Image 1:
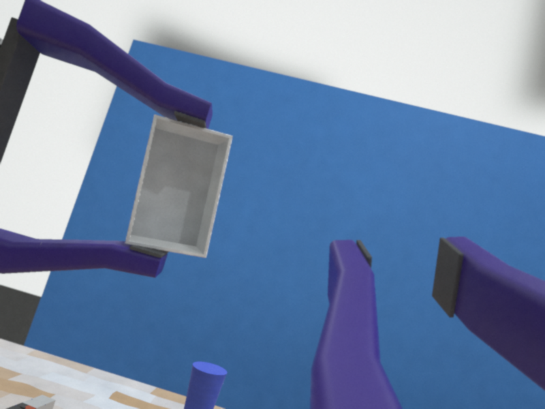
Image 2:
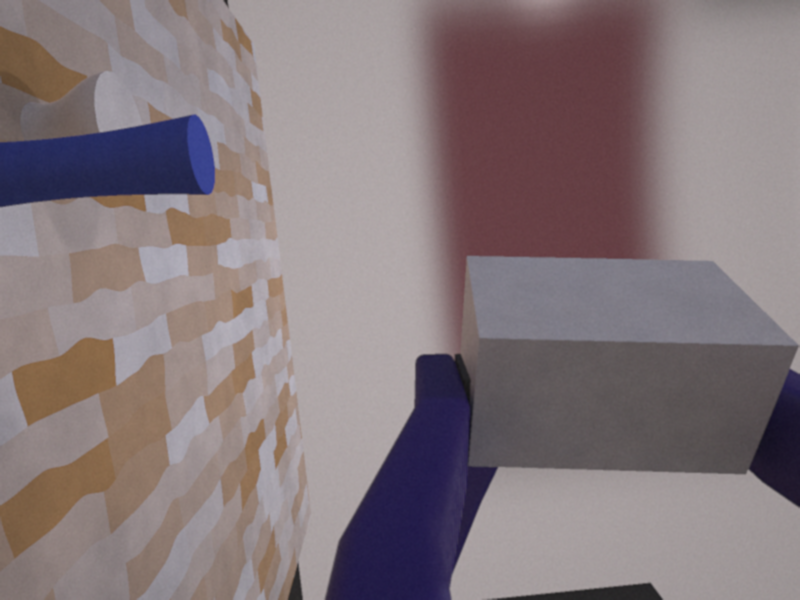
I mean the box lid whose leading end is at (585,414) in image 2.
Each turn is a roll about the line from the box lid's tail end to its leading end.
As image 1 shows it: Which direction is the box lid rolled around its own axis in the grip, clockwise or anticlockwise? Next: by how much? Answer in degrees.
5.2° anticlockwise

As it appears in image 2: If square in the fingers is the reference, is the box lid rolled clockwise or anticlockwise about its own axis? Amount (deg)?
5.2° clockwise

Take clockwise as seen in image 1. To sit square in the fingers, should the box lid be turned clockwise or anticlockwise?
Clockwise

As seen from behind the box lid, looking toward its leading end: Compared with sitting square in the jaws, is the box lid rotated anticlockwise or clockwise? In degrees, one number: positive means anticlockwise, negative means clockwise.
-5.2
